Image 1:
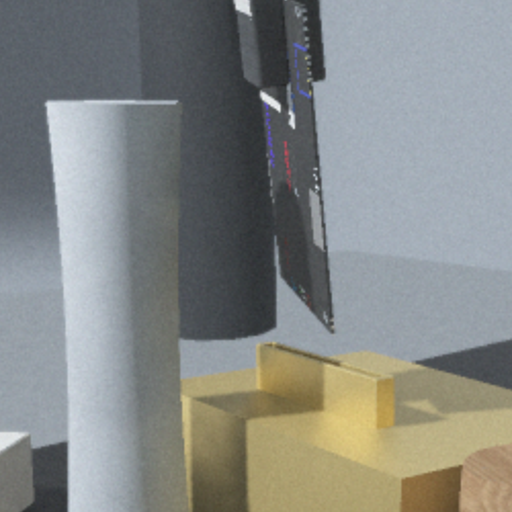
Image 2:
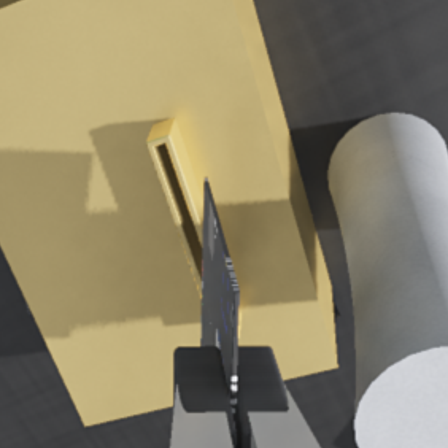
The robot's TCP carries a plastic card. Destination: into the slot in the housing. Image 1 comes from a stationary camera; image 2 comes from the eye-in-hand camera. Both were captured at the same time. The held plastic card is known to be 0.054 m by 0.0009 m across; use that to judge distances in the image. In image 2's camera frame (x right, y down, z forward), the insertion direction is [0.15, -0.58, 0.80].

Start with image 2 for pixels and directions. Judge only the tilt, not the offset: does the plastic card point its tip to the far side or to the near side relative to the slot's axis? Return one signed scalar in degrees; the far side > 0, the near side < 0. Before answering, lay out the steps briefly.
Tip at (203, 286)
30 mm back along its center line: (210, 329)
If it were straight, that would be at (193, 346)
The difference has a component of 19.3 px to the near side
At about 3.93 px/mm, that's 19.3 / 3.93 = 4.9 mm
Its tail end leans asin(4.9 / 30) = 9° that way, so its tip points to the far side
Answer: +9
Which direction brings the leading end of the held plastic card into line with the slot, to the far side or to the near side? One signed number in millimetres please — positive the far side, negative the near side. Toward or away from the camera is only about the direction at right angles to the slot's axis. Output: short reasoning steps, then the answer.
Image 2: tip at (203, 286), slot at (195, 246)
Image 1: tip at (305, 304), slot at (321, 359)
Let g be the gap along the axis, d the offset away from image 2's camera, and s the offset to the right in image 2
s ≈ 3.9 mm
In image 2 it looks 9.2 mm out along the axis: 0.41 g + 0.91 d - 0.02 s = 9.2
In image 1 it looks 15.6 mm out along the axis: 0.98 g + 0.21 d - 0.03 s = 15.6
Solving: g = 15.3 mm, d = 3.3 mm
Answer: -3.3
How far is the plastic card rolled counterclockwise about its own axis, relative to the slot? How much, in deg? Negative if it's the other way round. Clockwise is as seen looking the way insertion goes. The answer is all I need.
-19
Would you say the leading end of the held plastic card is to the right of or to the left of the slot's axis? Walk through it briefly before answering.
Tip at (203, 286), slot at (195, 246)
Gap along the axis ≈ 15.3 mm
Pushed straight in, it lands at (207, 260)
Its miss has a component of 14.8 px right
Scale that way ≈ 3.82 px/mm
Offset = 14.8 / 3.82 = 3.9 mm
Answer: Right
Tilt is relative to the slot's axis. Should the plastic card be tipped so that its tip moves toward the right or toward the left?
Its tip should move toward the right.
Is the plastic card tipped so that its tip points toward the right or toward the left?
Its tip points toward the left.
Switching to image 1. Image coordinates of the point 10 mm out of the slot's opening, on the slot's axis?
(321, 324)
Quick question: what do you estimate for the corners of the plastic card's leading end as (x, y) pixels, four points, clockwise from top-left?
(281, 278), (284, 277), (333, 333), (330, 333)
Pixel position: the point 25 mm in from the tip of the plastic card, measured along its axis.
(297, 219)
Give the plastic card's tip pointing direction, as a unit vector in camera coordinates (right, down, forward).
[0.06, 0.93, 0.36]
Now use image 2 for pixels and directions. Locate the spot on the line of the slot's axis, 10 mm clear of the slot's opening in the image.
(191, 263)
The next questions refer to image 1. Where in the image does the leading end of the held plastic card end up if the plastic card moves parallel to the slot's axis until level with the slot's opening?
(306, 357)
